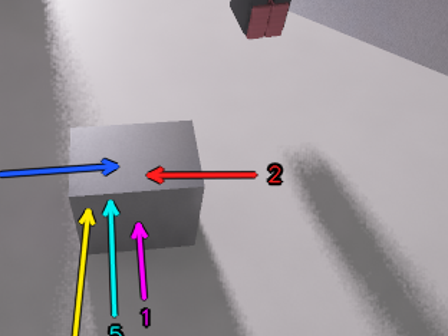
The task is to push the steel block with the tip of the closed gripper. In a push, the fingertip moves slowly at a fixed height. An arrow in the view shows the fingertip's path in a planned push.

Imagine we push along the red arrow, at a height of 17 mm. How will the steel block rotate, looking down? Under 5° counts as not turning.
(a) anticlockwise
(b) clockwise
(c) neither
a
